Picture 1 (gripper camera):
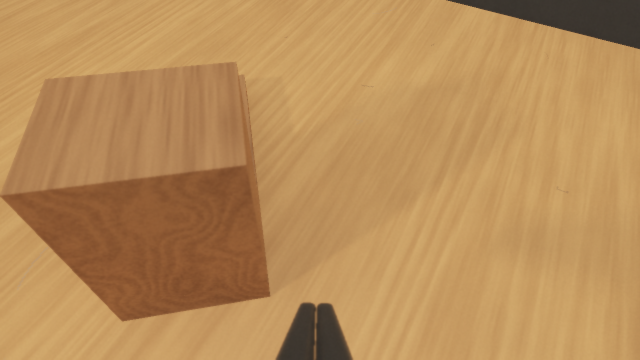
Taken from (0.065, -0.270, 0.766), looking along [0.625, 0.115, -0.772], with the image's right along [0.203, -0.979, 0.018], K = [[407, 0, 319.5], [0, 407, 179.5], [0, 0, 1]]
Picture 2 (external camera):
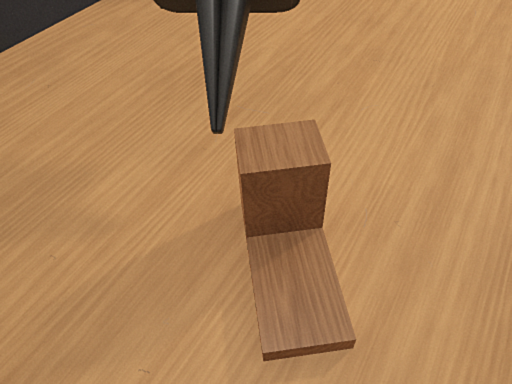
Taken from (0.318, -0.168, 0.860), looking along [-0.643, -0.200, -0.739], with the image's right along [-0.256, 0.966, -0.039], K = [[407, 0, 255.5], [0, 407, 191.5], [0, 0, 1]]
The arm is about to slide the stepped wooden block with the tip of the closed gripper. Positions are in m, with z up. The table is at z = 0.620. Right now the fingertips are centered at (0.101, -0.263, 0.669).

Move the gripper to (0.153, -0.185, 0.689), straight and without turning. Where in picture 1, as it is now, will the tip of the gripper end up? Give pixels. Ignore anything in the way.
(102, 78)

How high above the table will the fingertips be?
0.069 m

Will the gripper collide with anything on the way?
Yes.
